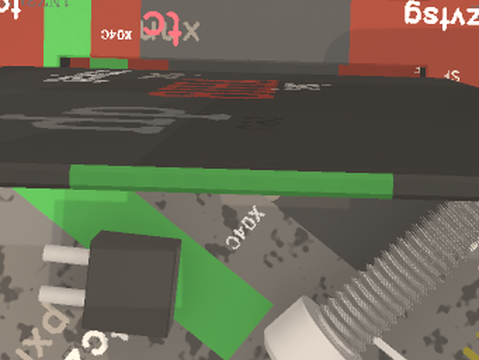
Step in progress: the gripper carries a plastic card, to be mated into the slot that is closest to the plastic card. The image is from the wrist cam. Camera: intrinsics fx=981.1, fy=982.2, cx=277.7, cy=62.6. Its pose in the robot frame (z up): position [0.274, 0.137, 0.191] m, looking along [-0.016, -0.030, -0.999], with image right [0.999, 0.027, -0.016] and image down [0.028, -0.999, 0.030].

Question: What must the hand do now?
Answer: It's lined up and straight, so slide it straight in.
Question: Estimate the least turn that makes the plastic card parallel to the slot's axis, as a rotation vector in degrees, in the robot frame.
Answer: [0, 0, 0]
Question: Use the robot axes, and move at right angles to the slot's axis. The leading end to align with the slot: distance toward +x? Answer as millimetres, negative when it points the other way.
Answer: +0.4
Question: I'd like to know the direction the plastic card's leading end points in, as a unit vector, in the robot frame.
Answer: [0.00, 0.00, -1.00]
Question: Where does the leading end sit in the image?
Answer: [226, 75]
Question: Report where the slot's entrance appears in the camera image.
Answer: [241, 71]
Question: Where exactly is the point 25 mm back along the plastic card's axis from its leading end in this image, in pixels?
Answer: [208, 86]
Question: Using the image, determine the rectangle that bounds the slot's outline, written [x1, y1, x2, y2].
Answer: [58, 57, 426, 86]
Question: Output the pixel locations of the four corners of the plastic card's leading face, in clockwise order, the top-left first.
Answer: [19, 65], [434, 77], [434, 84], [19, 73]
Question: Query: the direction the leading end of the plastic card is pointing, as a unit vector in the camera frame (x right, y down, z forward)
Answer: [0.02, -0.03, 1.00]
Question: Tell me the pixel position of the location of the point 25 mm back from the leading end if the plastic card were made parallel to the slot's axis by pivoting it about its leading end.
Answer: [208, 86]
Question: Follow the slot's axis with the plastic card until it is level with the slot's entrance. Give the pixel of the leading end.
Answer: [239, 67]
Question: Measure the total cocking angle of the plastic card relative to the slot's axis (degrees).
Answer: 0
